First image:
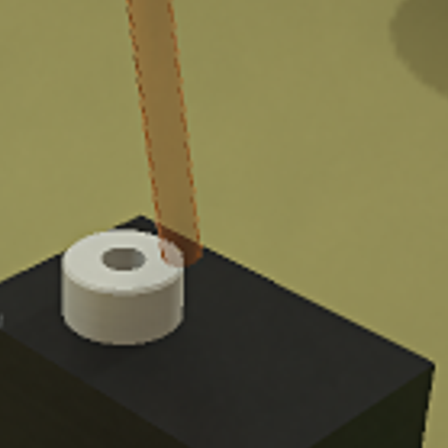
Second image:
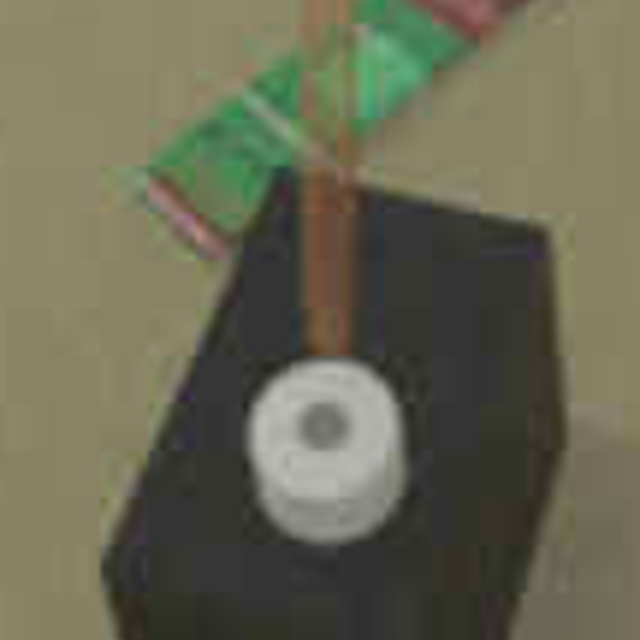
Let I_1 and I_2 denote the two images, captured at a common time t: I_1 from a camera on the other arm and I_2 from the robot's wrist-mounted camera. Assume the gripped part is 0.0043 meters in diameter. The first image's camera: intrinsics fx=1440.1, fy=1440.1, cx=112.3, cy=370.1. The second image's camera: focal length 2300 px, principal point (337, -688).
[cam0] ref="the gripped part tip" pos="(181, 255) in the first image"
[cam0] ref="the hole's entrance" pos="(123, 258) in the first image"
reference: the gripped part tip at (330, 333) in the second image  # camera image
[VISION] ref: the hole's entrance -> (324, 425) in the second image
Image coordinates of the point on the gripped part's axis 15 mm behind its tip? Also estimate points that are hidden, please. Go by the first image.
(165, 129)

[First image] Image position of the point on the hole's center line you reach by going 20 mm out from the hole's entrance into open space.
(125, 88)

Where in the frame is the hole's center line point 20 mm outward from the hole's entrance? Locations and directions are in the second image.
(299, 279)

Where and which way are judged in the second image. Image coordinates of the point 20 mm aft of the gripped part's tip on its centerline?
(329, 207)

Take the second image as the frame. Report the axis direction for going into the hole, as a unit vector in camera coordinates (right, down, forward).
[0.10, 0.86, 0.50]

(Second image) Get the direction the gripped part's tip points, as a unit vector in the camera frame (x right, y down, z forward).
[0.00, 0.80, 0.59]

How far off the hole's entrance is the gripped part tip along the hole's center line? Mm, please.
3 mm

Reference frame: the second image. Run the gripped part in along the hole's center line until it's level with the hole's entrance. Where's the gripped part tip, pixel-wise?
(333, 352)

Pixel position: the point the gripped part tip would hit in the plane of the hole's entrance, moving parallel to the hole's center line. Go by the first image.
(180, 278)

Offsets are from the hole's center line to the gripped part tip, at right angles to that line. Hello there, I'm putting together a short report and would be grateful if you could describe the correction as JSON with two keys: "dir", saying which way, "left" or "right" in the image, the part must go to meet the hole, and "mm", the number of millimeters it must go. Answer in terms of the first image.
{"dir": "left", "mm": 6}

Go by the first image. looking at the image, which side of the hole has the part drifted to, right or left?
right

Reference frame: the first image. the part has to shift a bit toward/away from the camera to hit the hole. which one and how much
away, 4 mm

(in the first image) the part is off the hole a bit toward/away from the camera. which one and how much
toward, 4 mm

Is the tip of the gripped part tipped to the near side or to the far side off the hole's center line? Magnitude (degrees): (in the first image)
3° to the far side

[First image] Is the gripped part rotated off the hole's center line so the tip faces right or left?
right

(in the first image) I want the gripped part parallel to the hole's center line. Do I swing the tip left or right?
left

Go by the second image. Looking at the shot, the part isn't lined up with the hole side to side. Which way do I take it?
Left
